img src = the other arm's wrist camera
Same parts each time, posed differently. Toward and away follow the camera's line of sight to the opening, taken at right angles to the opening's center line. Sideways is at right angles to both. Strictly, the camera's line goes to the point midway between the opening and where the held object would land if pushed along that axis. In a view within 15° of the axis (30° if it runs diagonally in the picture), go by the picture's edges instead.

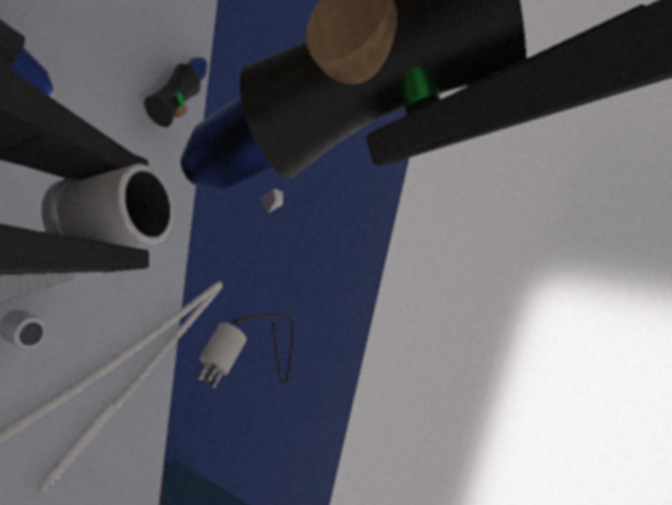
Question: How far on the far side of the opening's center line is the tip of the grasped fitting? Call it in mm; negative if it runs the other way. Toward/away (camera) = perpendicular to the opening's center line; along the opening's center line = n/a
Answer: 4

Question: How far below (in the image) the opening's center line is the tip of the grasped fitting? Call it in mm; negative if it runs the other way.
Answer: -5

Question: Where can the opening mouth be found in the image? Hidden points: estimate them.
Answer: [149, 204]

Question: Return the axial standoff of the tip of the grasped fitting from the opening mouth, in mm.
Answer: 11

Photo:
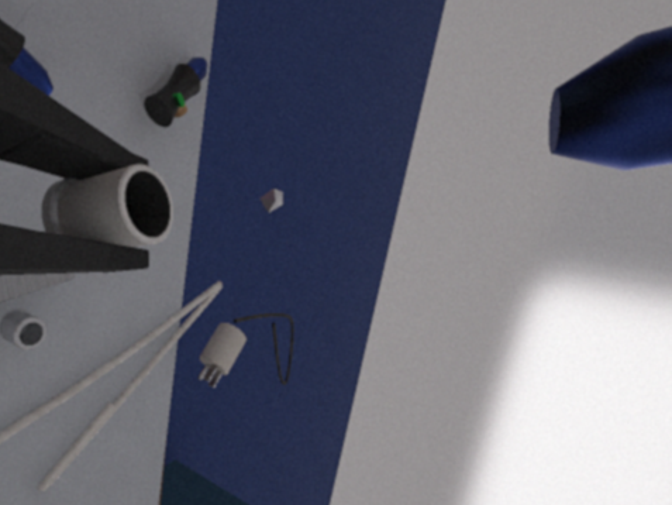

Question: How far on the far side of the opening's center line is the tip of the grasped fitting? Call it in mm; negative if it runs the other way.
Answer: -4

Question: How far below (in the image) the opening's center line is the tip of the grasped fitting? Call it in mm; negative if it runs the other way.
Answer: 0

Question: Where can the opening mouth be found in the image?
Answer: [149, 204]

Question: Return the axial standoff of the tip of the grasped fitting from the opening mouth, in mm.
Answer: 69

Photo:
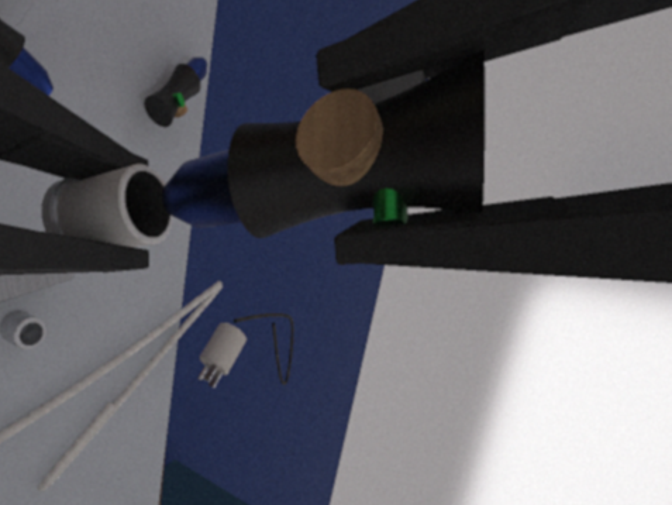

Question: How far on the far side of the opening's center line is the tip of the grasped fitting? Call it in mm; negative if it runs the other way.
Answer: 0

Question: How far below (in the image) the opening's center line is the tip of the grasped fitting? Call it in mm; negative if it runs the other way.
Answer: 0

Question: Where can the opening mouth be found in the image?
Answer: [149, 204]

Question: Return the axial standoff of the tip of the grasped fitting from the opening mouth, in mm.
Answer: 7

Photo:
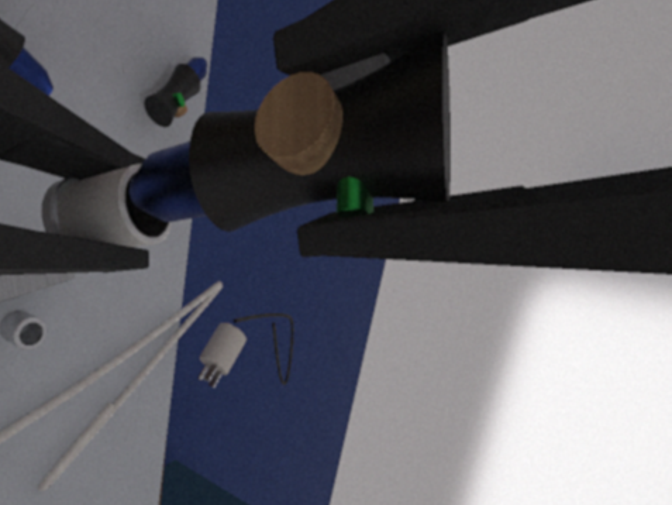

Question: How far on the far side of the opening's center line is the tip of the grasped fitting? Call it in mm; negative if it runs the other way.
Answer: -5

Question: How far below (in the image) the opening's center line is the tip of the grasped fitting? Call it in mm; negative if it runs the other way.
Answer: -3

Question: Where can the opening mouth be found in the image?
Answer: [149, 204]

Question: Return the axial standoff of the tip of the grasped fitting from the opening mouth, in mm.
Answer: 3

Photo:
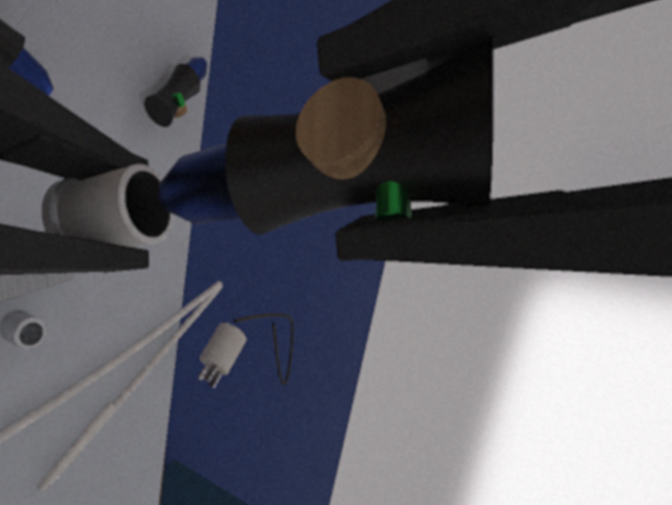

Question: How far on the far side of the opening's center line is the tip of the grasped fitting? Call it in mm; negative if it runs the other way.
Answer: -2

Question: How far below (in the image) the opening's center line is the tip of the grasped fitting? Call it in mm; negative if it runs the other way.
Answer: -1

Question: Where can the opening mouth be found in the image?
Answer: [149, 204]

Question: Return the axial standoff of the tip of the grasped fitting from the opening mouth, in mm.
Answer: 8

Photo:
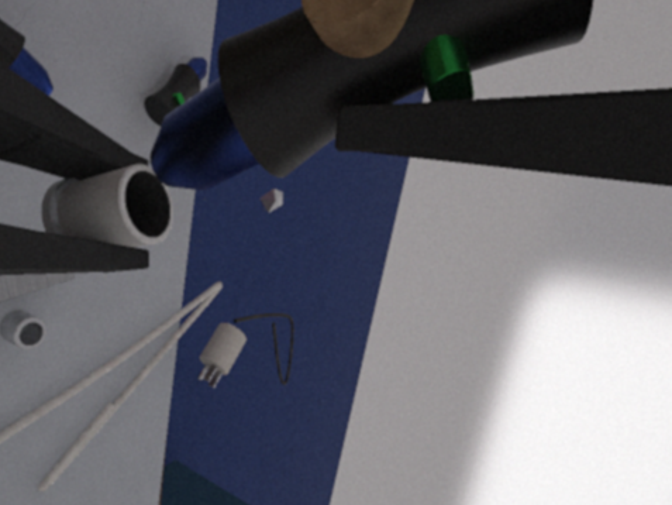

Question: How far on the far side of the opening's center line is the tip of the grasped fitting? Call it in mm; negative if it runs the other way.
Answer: -9

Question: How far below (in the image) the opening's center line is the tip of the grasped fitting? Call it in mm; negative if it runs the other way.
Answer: -6

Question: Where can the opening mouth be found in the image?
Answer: [149, 204]

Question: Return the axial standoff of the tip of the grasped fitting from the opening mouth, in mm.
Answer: 14

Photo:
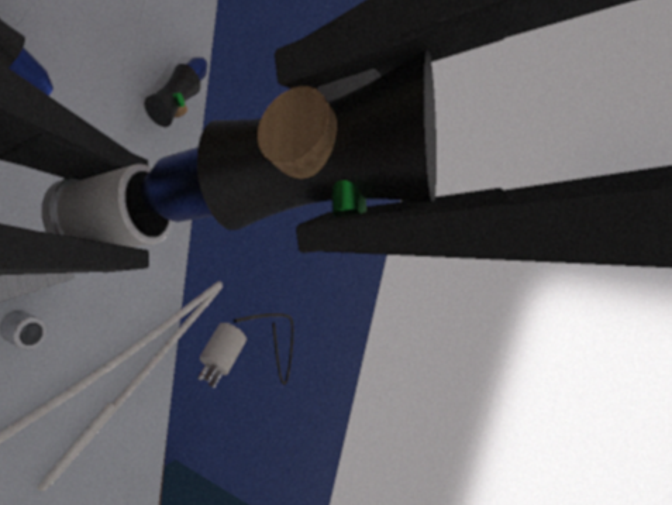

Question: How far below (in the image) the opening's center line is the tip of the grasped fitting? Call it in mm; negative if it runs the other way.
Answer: -2

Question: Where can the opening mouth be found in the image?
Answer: [149, 204]

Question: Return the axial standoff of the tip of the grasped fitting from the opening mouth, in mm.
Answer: 1
